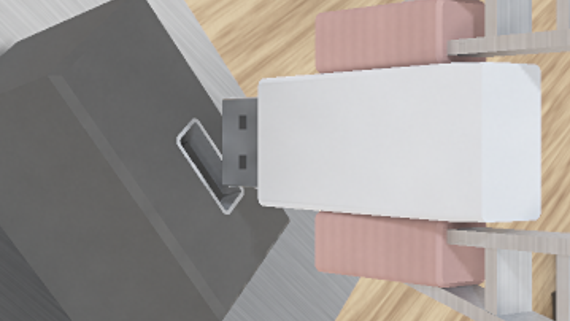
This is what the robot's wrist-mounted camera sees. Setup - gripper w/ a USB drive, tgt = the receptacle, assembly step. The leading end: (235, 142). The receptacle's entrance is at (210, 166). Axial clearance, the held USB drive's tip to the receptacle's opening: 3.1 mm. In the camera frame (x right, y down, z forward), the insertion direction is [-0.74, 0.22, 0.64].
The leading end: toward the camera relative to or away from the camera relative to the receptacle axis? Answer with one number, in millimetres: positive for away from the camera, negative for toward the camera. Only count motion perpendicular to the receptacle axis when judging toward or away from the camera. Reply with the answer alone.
2.8
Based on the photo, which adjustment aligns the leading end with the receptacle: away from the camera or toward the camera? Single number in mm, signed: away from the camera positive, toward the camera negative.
-2.8
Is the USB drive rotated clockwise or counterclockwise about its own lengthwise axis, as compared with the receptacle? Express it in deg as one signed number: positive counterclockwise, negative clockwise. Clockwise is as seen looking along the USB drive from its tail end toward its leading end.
-37.5
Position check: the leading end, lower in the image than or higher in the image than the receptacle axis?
Higher
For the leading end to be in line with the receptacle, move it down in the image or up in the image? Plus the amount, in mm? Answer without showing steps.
Down, 2.3 mm
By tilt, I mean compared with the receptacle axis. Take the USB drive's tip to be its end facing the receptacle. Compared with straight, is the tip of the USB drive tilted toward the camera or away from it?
The tip is tilted 19.1° away from the camera.
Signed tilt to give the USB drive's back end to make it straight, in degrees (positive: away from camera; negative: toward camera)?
+19.1°
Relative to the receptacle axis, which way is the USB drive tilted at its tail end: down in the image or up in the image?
Down
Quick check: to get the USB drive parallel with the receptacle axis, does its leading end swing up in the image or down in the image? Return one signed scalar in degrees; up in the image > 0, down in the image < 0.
-8.6
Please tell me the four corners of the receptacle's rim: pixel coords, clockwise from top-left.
(195, 121), (241, 191), (226, 212), (178, 141)
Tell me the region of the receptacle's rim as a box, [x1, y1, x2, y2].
[178, 121, 241, 212]
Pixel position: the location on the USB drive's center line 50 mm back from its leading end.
(484, 142)
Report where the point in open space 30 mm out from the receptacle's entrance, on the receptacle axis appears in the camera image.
(385, 116)
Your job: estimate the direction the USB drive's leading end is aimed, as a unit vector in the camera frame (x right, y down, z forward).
[-0.53, 0.00, 0.85]
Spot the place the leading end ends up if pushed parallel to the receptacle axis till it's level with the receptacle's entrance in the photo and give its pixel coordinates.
(219, 147)
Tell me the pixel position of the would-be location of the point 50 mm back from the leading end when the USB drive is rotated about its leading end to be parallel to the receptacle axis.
(559, 45)
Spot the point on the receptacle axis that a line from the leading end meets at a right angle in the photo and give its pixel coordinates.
(227, 162)
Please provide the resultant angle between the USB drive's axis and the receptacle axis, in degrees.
20.9°
